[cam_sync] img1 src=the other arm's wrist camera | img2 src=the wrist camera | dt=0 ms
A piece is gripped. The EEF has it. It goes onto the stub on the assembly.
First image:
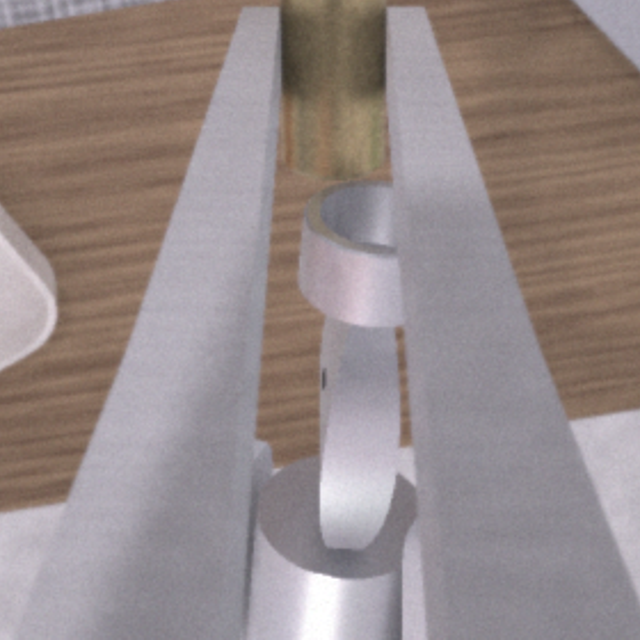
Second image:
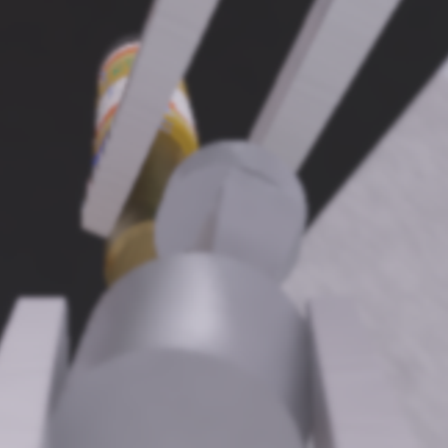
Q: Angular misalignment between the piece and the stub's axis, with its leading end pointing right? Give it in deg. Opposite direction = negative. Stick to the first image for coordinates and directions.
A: 5

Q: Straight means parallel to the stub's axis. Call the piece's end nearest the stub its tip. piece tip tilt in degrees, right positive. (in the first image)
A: 5

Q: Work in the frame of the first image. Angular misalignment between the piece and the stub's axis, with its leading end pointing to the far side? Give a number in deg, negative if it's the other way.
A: -9

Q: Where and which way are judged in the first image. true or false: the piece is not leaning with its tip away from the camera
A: true

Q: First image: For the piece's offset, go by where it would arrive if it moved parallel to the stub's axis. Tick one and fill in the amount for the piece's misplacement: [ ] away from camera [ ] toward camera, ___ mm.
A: Toward camera, 10.1 mm
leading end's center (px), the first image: (378, 215)
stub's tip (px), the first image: (333, 165)
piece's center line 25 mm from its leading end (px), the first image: (355, 410)
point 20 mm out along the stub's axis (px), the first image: (333, 331)
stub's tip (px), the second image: (156, 273)
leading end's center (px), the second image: (234, 209)
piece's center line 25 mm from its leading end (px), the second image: (213, 297)
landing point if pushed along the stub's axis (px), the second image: (233, 206)
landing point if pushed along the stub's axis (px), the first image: (378, 199)

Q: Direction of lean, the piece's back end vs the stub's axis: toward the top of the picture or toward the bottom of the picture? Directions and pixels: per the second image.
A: down

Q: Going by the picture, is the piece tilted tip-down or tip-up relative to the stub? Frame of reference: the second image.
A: tip-up
